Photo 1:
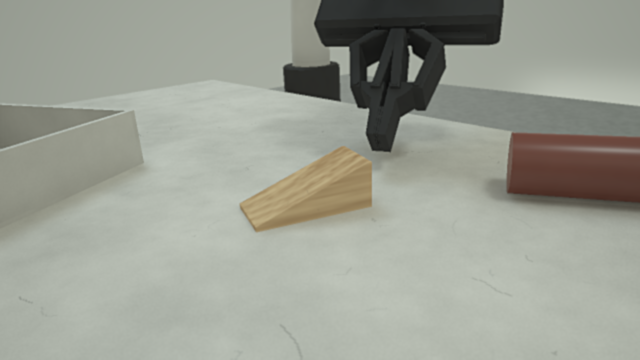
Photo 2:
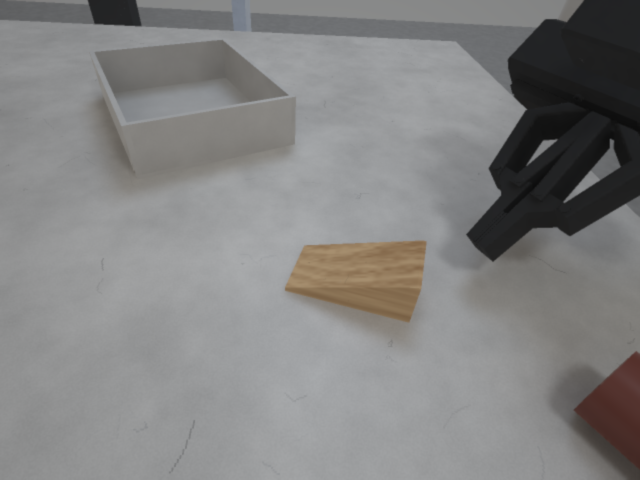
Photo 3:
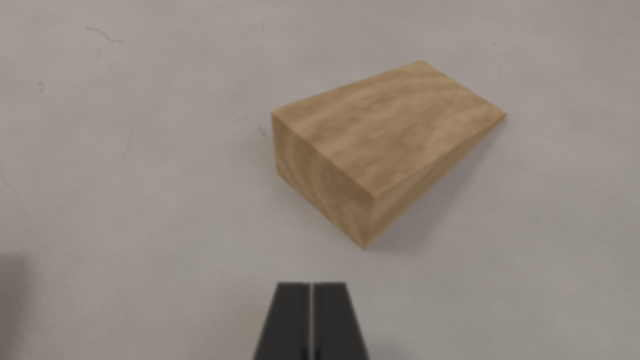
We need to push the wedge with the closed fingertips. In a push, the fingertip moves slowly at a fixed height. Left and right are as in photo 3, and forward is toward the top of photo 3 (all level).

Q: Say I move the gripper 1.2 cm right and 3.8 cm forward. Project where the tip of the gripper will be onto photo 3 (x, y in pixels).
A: (362, 181)

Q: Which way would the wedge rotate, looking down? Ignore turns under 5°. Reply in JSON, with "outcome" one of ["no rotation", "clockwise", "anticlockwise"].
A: {"outcome": "no rotation"}
